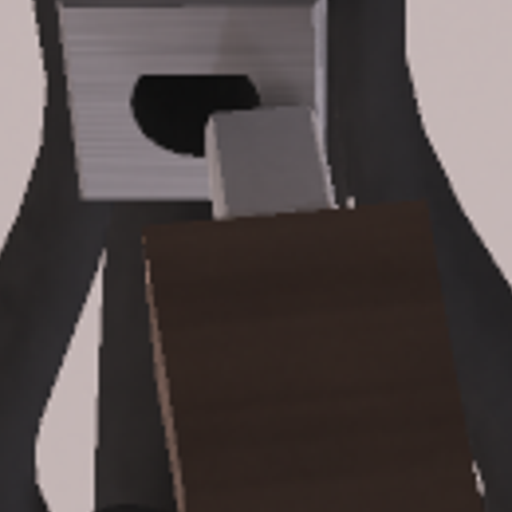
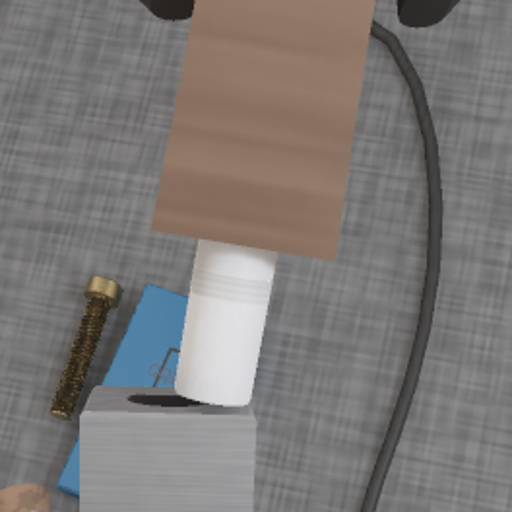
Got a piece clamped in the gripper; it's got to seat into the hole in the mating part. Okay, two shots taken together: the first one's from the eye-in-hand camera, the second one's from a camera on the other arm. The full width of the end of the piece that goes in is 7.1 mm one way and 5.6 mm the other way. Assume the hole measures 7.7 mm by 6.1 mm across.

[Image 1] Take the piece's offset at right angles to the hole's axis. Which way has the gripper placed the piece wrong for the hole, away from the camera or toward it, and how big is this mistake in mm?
Away from the camera, 1 mm.

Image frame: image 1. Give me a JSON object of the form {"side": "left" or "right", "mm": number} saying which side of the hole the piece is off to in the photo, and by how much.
{"side": "right", "mm": 4}

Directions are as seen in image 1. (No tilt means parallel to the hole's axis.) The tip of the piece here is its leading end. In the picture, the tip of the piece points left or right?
left

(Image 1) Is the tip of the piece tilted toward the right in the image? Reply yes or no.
no

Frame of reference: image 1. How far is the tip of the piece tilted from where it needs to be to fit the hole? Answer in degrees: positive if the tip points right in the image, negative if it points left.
-8°
